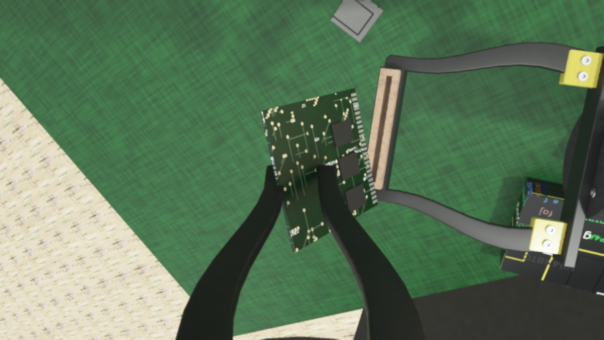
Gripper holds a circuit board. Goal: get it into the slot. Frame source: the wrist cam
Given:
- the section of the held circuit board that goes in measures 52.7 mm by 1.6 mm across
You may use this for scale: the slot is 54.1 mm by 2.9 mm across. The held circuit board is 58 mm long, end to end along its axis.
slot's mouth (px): [380, 129]
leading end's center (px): [365, 147]
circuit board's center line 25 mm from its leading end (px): [332, 161]
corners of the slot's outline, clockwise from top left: [386, 75], [392, 76], [375, 182], [369, 181]
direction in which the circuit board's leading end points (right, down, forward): [0.64, -0.26, 0.73]
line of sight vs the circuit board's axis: 36 deg
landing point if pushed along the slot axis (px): [377, 144]
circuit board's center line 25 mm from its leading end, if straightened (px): [354, 149]
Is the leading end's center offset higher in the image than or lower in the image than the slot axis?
lower
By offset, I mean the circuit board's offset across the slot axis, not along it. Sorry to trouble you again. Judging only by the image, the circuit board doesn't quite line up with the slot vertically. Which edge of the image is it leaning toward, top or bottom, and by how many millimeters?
Bottom, 7.6 mm
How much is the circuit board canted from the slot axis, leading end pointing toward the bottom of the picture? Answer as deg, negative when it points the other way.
-11
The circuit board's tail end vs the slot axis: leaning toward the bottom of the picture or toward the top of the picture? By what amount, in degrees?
11 deg down
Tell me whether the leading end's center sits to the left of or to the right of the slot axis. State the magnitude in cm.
0.15 cm left
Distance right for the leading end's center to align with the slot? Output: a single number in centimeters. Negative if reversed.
+0.15
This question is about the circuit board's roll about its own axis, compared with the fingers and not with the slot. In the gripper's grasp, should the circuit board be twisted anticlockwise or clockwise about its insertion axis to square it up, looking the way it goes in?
Clockwise
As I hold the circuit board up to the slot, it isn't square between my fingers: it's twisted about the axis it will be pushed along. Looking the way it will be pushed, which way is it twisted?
Counterclockwise
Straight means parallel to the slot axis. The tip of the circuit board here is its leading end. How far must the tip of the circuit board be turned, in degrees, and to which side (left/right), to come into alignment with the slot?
23 degrees, left
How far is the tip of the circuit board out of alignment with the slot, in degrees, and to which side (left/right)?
23 degrees, right
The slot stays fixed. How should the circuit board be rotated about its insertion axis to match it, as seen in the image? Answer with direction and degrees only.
clockwise 17 degrees
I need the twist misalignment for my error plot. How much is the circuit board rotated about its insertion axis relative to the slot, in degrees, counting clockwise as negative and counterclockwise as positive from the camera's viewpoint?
17°
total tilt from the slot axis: 26 deg
